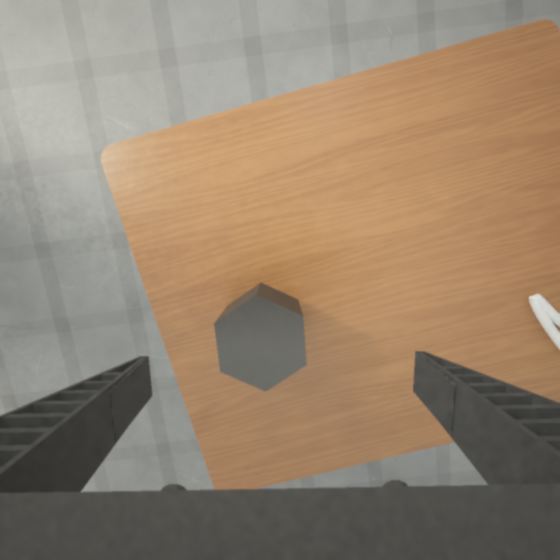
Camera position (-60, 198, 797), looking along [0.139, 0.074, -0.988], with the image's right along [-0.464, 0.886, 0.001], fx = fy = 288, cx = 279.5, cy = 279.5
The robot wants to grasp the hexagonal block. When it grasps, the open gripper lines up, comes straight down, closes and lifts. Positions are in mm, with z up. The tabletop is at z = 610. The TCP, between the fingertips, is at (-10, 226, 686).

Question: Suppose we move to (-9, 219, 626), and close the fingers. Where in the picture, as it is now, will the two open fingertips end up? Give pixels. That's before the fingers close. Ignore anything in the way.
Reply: (183, 324) and (358, 321)

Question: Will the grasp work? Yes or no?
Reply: Yes

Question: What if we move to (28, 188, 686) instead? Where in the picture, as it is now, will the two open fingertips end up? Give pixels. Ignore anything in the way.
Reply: (32, 414) and (289, 409)

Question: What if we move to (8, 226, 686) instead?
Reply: (133, 411) and (390, 407)

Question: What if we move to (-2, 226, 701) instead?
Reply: (124, 413) and (420, 408)
